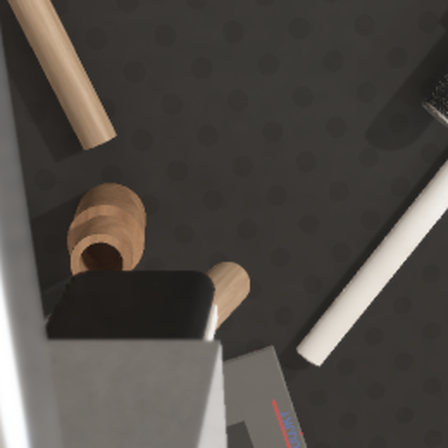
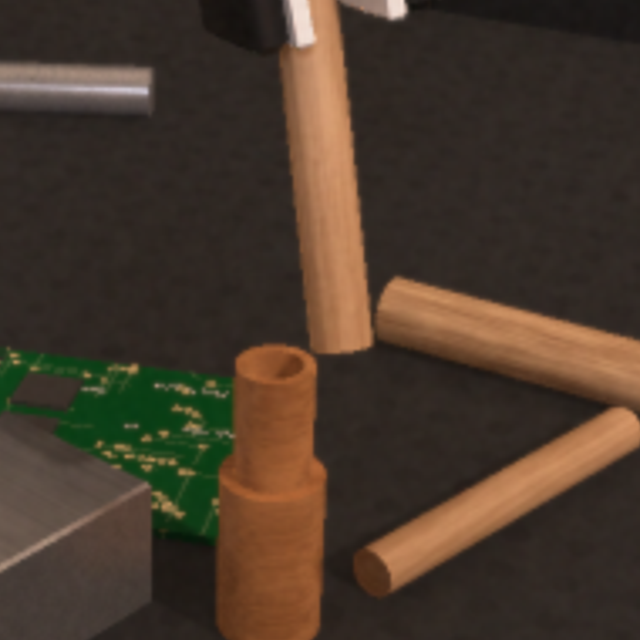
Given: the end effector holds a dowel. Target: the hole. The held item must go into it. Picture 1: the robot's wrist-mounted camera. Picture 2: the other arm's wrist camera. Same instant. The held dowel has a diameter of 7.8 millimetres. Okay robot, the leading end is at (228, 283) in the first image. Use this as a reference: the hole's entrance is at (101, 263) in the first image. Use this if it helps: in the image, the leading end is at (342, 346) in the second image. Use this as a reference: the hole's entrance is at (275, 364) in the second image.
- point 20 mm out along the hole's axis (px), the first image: (95, 292)
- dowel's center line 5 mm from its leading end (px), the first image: (220, 290)
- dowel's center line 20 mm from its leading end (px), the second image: (325, 188)
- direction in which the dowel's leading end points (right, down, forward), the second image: [0.12, 0.98, 0.17]
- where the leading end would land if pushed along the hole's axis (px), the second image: (337, 445)
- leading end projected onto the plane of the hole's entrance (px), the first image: (223, 263)

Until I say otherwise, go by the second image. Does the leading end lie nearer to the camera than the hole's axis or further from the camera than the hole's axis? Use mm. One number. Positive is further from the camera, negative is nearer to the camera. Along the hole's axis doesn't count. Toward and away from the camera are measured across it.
-20.9

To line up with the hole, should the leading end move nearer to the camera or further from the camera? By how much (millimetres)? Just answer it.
20.9 mm further

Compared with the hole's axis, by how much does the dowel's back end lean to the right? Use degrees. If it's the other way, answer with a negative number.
-8

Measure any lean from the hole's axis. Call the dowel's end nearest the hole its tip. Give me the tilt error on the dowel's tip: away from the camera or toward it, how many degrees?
Toward the camera, 18°

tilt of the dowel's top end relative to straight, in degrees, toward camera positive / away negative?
-18°
